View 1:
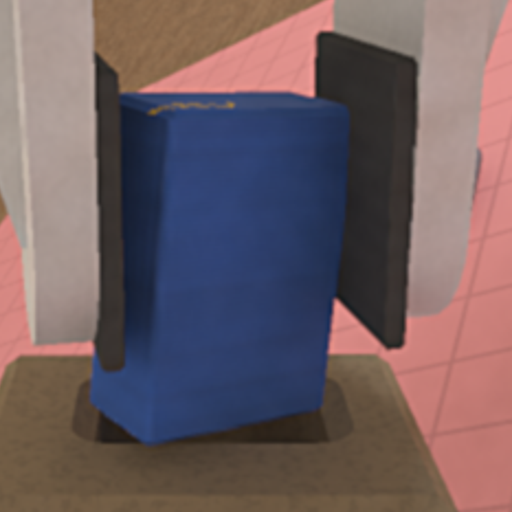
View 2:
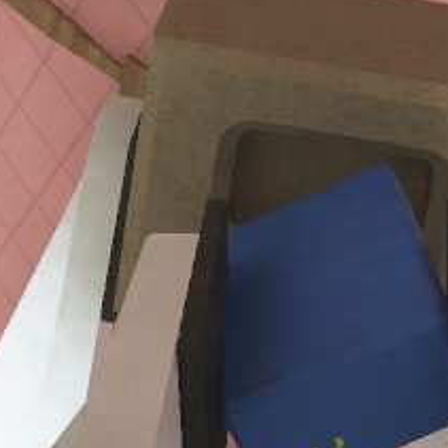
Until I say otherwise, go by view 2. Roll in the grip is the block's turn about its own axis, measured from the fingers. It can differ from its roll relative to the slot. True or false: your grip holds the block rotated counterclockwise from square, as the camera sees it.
True
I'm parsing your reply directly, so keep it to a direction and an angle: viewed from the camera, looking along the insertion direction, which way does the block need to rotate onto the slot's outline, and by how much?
clockwise 34°
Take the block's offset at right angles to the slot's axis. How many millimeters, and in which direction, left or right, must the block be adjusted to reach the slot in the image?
1 mm, right
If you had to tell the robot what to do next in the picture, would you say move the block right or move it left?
I'd say move it right.
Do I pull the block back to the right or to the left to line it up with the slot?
right
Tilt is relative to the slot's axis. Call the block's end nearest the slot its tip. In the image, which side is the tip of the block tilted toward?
Left
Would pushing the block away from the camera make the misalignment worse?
Yes
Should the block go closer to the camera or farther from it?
Closer
